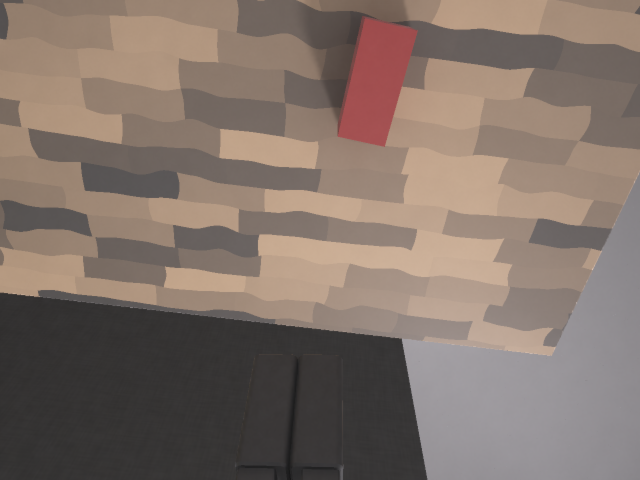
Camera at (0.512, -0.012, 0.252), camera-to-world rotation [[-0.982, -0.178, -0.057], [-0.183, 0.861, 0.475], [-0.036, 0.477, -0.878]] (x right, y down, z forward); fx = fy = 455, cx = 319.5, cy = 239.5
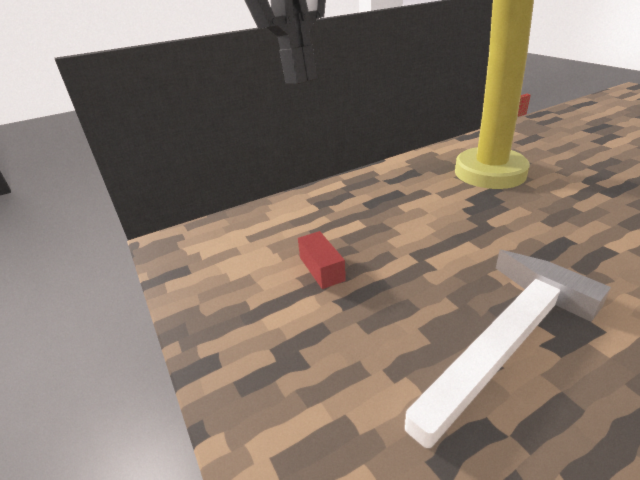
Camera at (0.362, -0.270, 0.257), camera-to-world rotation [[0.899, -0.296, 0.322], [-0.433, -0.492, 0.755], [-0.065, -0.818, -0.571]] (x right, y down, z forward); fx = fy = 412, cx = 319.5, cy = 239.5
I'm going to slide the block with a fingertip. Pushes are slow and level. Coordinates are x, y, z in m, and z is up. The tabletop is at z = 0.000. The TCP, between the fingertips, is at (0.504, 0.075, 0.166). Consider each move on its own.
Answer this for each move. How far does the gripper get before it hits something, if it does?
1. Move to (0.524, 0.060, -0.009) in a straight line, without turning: About 0.166 m
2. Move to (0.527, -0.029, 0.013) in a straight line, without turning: All the way
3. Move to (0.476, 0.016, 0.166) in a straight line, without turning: All the way
